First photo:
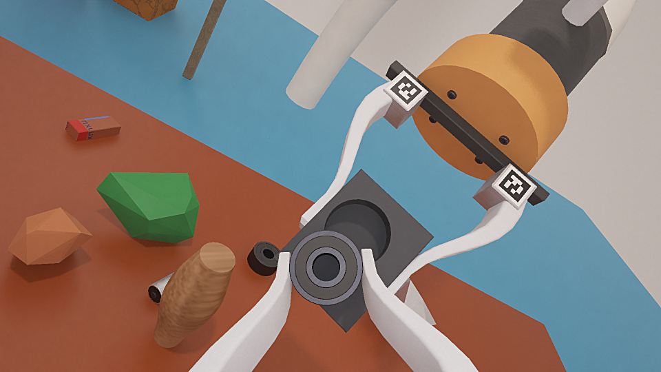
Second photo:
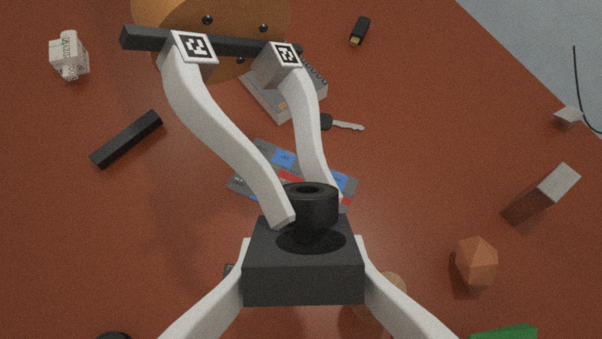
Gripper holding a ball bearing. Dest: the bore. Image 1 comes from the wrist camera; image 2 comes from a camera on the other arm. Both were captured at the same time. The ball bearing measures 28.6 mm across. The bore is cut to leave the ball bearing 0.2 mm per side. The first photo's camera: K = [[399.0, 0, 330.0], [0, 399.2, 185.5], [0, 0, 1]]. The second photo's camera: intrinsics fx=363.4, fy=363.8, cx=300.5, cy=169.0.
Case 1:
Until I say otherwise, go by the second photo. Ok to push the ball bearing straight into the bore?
Not yet. Move the ball bearing 1.3 mm right and 20.2 mm closer to the camera. Then slide it straight in.

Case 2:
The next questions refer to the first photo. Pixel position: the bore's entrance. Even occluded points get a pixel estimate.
(357,232)

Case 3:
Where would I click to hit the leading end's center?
(326,268)

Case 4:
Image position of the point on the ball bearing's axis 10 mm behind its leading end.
(326,267)

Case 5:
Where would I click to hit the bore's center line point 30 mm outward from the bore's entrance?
(363,224)

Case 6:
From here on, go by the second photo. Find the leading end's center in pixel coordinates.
(307,217)

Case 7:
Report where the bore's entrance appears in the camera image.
(310,239)

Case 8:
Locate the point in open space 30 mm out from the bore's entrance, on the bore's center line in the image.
(309,167)

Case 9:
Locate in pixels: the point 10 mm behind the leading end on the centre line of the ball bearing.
(307,196)

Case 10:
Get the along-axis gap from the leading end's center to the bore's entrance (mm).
2.4 mm

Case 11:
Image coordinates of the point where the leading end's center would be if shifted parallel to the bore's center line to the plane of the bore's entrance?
(307,222)

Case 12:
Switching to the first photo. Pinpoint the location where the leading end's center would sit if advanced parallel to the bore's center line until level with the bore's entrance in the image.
(326,268)
